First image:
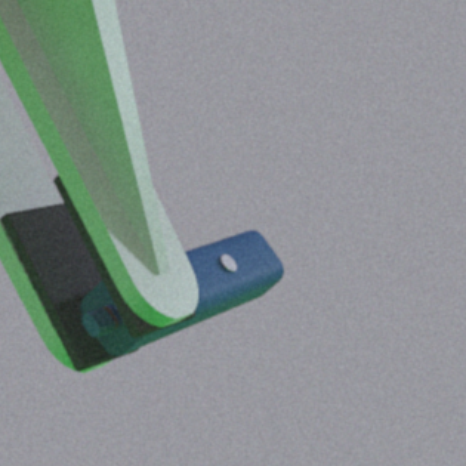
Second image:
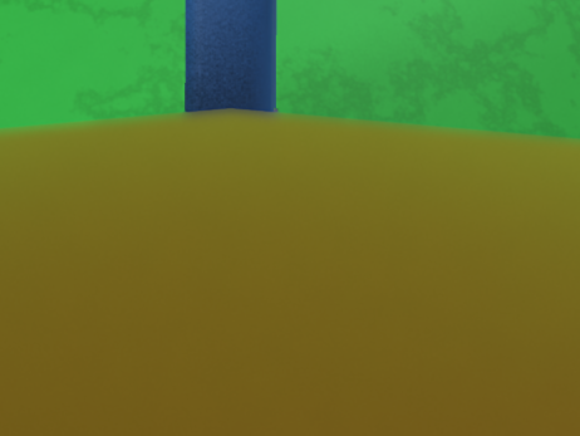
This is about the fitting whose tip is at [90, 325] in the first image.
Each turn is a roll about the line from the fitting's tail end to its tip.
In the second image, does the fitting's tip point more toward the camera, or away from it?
Away

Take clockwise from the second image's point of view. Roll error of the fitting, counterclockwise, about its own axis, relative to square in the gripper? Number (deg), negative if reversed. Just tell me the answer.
-8.7

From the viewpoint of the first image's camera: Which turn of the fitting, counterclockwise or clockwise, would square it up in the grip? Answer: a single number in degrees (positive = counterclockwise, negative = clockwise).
-8.7
